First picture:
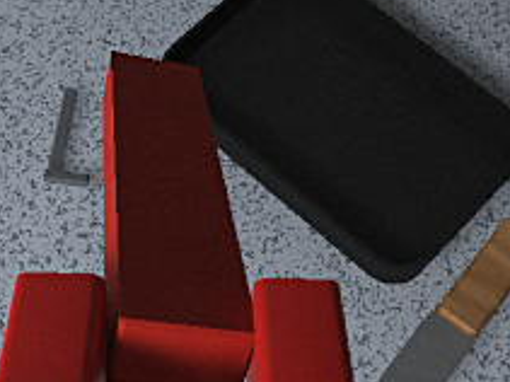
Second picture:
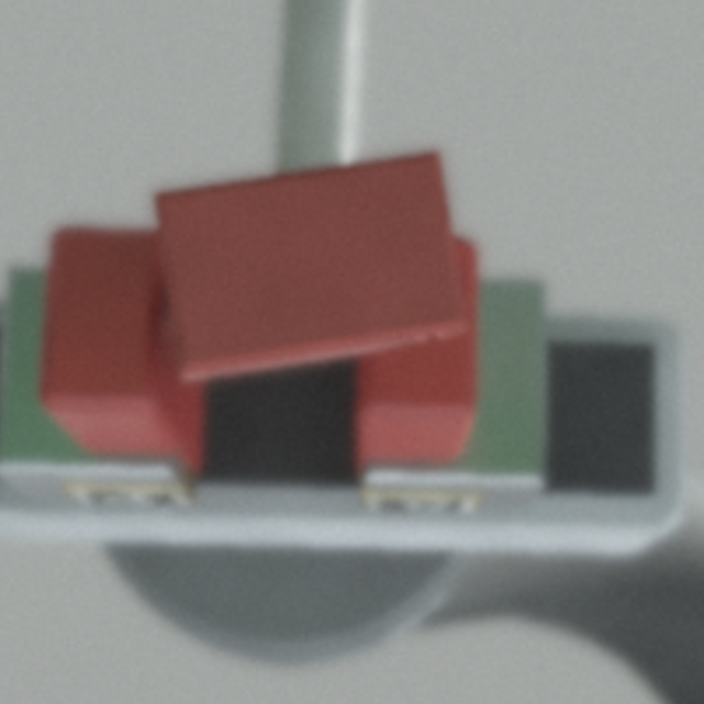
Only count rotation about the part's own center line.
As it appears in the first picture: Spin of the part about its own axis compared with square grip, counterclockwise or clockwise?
Clockwise

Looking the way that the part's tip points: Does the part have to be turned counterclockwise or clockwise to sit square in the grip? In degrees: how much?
Counterclockwise, 11°
